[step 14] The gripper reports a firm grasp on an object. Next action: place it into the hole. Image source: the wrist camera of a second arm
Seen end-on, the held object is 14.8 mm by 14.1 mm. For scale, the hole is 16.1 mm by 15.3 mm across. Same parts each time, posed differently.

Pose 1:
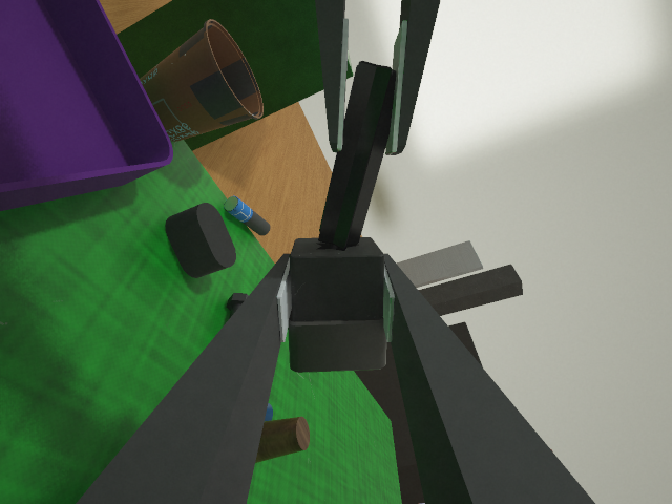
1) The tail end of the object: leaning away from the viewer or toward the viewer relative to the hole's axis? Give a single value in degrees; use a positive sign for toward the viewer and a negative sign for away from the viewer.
+10
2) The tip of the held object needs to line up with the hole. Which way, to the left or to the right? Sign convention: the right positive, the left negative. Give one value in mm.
-0.2

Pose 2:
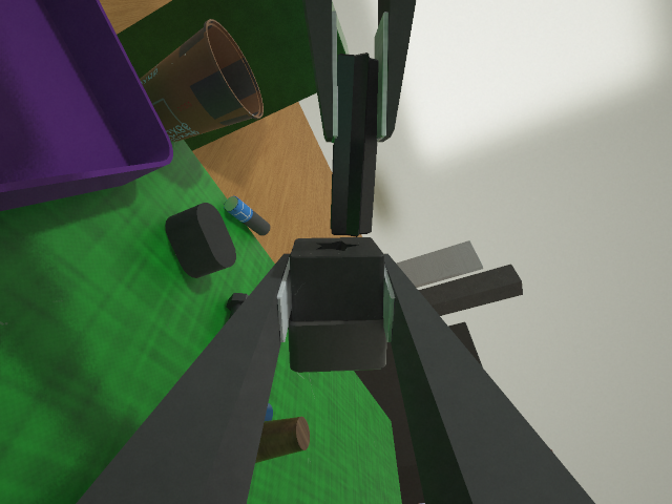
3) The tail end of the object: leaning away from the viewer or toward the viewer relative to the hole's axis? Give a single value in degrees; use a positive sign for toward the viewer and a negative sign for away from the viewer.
0
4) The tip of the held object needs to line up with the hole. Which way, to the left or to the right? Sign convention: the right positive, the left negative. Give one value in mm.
-4.6

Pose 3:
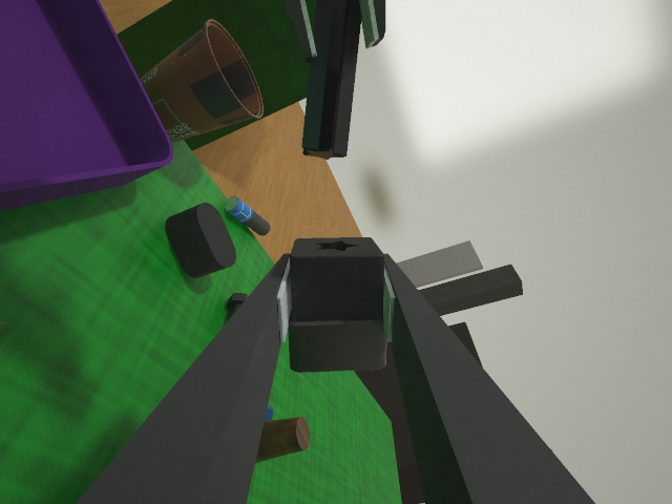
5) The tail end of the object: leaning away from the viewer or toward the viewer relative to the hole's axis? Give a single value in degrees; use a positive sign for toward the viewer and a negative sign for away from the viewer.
-11
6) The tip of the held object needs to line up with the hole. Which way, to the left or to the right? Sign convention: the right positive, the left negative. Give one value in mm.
+4.0

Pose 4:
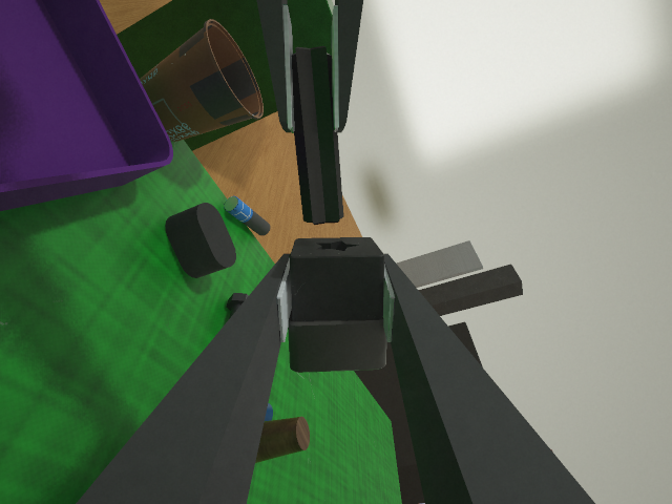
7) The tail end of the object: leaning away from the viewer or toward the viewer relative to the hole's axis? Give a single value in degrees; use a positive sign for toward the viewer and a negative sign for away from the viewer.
0
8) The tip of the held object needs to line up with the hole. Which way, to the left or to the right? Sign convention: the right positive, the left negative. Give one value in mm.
+3.7
